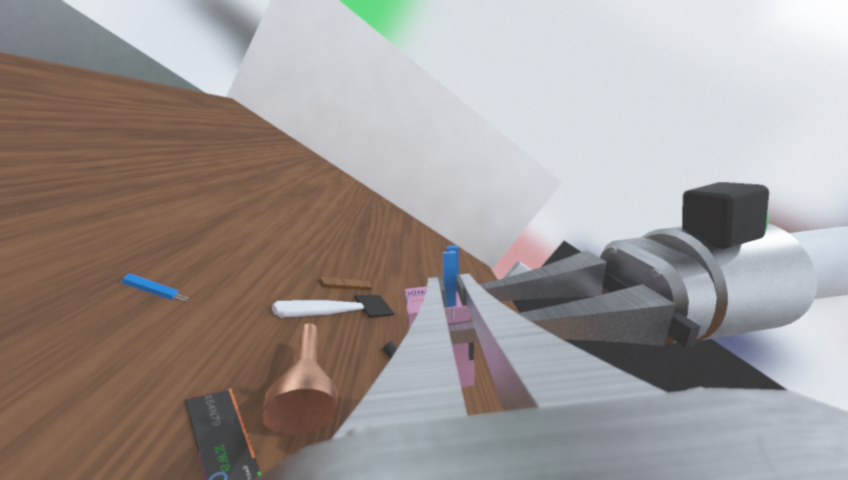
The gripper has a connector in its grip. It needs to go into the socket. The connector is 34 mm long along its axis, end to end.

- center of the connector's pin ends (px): (450, 319)
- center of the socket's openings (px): (425, 292)
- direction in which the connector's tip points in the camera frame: [0.02, 0.99, 0.13]
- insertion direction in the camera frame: [0.06, 0.93, 0.37]
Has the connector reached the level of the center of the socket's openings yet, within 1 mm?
yes
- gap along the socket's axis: 0 mm
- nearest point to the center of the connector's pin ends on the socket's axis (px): (425, 291)
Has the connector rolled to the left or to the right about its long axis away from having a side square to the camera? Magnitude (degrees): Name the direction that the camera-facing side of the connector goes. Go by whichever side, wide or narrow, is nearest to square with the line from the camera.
Unclear from this view: somewhere between 23° left and 42° right. A closer look or another angle would help.
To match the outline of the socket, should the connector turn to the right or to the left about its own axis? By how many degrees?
Unclear from this view: probably between 37° left and 28° right. A closer look or another angle would help.
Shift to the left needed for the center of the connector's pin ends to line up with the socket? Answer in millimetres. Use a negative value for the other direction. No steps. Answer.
12
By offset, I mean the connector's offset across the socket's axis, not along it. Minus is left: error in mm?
12 mm
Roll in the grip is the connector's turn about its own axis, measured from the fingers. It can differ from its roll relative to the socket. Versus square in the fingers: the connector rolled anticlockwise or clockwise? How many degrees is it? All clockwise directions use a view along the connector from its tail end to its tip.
Unclear from this view: somewhere between 13° clockwise and 53° anticlockwise. I'd look again from closer, or from another side.
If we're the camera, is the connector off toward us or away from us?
toward us
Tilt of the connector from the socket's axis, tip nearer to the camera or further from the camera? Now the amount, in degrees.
nearer, 15°
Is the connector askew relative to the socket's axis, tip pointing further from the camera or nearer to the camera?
nearer
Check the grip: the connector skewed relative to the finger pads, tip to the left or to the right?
left
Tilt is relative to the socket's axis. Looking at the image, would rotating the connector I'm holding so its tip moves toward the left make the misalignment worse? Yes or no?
Yes
